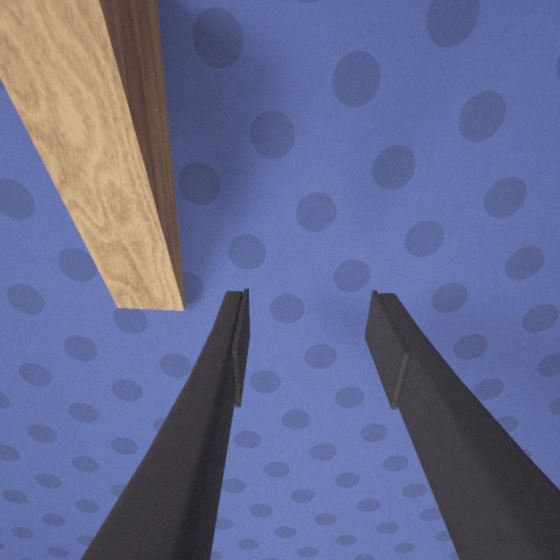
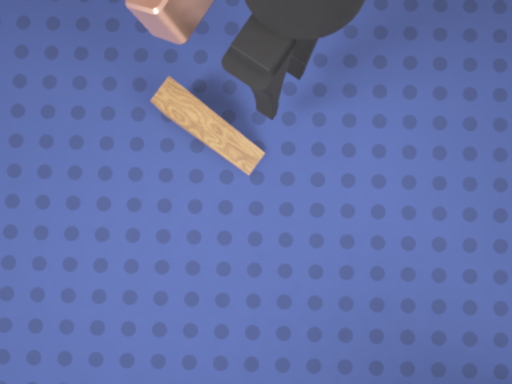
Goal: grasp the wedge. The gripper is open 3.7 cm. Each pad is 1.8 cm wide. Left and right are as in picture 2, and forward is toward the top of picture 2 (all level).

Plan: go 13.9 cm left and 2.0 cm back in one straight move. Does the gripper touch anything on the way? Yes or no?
Yes
